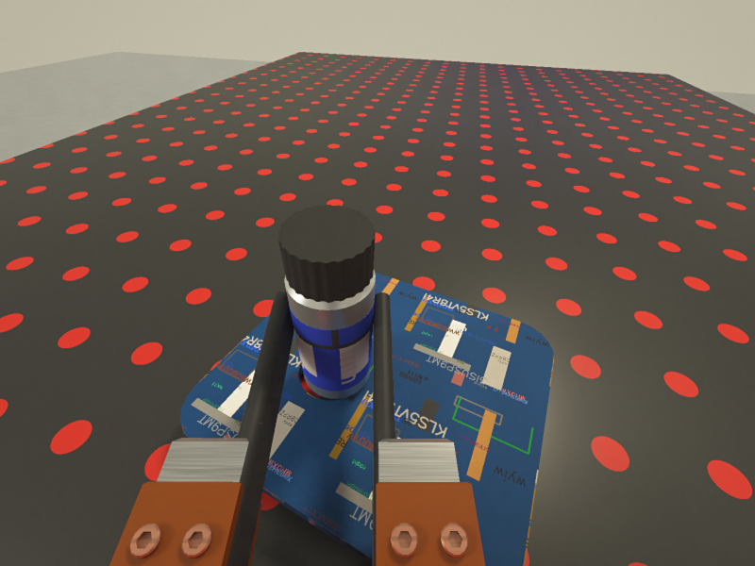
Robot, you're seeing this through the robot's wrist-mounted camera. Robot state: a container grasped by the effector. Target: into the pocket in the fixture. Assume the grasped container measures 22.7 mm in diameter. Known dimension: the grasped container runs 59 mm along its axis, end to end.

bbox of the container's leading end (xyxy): [310, 347, 364, 395]
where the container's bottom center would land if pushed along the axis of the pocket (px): (337, 371)

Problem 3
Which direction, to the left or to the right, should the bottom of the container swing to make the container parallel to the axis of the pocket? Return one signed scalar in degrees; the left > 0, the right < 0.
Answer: -1
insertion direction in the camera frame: [-0.02, 0.75, 0.66]
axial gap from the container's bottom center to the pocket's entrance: 1 mm

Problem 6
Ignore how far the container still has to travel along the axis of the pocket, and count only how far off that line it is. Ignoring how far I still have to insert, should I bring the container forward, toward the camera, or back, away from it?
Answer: I should bring it back.

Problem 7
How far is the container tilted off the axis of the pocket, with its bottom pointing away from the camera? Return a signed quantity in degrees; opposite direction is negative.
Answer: +4

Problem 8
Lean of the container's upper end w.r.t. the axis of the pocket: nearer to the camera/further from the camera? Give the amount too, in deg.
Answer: 4° nearer
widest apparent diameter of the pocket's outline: 71 px
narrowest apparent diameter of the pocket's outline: 59 px
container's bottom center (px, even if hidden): (337, 370)
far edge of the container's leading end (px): (335, 348)
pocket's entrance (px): (334, 368)
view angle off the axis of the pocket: 35°
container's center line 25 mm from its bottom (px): (334, 325)

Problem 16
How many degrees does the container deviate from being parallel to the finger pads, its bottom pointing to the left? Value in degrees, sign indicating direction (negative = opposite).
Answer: +1
